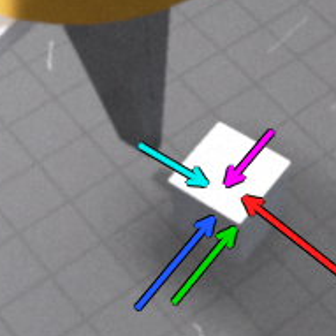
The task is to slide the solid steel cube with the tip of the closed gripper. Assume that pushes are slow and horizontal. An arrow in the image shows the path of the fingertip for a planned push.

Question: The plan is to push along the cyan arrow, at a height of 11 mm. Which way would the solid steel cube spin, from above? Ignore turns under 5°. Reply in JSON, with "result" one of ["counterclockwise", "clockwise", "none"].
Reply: {"result": "none"}
